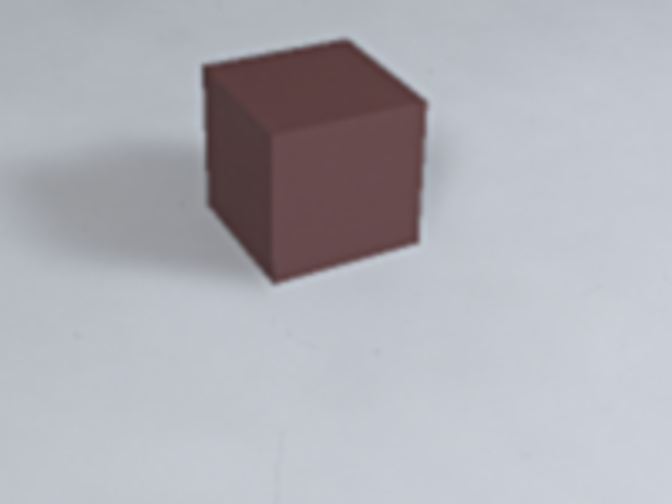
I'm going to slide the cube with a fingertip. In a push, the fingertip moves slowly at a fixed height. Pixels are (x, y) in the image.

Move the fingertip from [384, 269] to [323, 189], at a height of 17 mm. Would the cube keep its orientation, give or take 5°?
Yes
